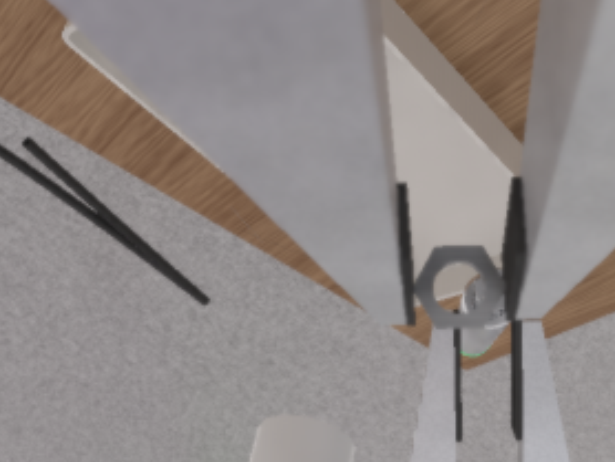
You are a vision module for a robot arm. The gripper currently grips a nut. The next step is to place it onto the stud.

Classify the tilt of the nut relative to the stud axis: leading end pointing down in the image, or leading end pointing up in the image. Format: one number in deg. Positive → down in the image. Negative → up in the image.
-5
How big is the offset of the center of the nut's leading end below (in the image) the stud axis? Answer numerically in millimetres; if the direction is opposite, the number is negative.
3
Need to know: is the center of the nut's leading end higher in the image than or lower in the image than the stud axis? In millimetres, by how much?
3 mm lower
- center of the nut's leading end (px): (458, 288)
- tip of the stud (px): (496, 289)
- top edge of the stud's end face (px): (496, 268)
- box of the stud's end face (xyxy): [475, 268, 517, 310]
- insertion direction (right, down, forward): [0.02, 0.02, 1.00]
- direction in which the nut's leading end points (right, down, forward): [0.02, -0.06, 1.00]
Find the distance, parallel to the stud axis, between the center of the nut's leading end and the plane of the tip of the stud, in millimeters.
Unclear from nearly end-on: roughly 13 to 33 mm. A look from the side would help.
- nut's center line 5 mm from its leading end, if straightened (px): (459, 285)
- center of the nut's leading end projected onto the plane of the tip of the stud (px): (455, 302)
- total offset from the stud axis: 8 mm
